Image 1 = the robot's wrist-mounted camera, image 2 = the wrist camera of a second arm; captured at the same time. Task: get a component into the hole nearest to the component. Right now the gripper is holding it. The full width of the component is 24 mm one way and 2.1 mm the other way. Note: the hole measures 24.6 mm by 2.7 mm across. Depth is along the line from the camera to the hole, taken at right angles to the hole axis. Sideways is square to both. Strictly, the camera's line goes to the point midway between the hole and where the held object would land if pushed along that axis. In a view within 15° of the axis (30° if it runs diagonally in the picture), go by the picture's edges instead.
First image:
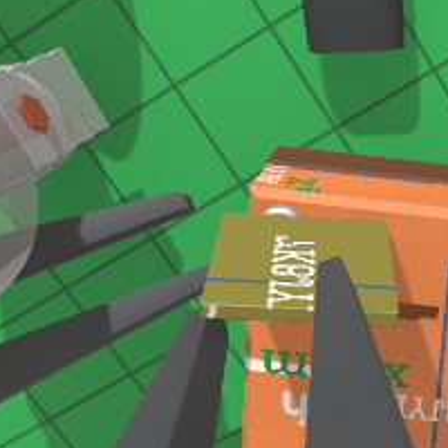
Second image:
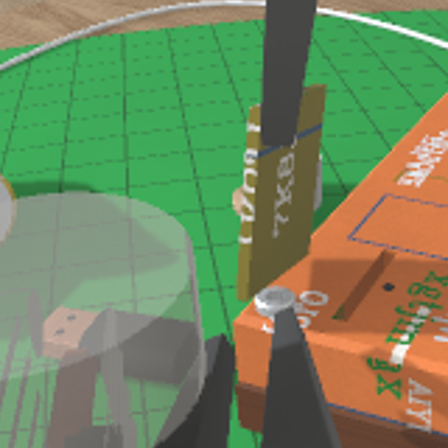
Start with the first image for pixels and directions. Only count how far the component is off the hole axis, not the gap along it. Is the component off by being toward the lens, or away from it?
Toward the lens, 9.6 mm.
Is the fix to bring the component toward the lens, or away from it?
Away from the lens, 9.6 mm.
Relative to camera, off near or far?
Near
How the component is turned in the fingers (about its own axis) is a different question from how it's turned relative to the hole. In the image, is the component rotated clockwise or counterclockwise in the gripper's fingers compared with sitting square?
clockwise
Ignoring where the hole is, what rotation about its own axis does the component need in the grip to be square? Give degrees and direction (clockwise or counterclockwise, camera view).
25.6° counterclockwise
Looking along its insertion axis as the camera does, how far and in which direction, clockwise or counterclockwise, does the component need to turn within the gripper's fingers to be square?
It needs to turn 25.6° counterclockwise in the fingers.
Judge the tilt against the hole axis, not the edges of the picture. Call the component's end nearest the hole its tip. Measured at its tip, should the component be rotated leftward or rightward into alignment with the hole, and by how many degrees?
Rightward, 10.2°
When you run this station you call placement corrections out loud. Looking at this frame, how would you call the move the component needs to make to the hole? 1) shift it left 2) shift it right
2
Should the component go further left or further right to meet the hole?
right
